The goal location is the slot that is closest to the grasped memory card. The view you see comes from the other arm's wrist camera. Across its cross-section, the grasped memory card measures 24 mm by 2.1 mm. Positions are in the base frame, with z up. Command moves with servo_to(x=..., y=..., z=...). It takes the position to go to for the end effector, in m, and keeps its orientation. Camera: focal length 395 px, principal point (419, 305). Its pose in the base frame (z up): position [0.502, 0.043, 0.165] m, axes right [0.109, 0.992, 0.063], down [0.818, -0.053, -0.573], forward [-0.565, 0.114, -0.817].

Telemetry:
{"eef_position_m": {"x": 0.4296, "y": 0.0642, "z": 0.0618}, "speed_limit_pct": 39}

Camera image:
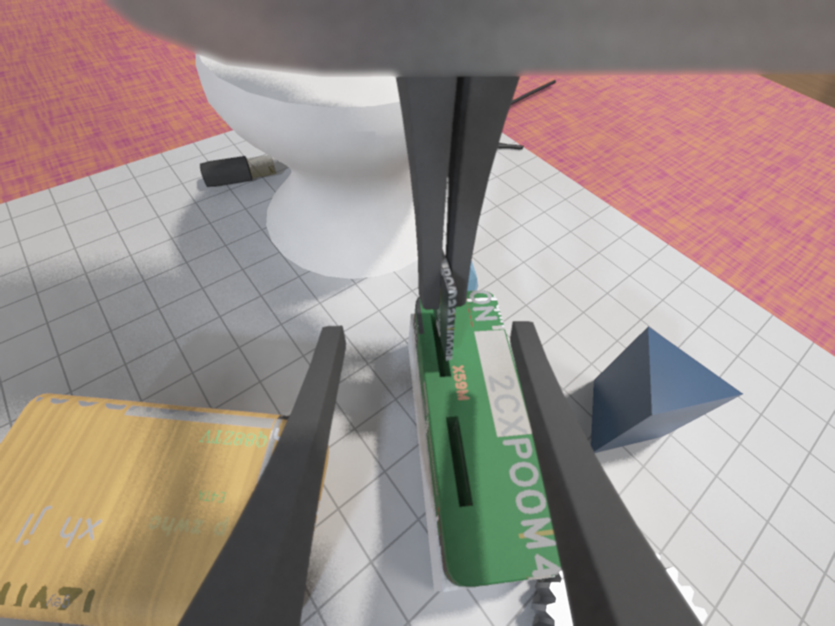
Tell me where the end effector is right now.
{"x": 0.4296, "y": 0.0642, "z": 0.0618}
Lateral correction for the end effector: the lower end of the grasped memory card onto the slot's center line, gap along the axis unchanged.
servo_to(x=0.4314, y=0.0639, z=0.0618)
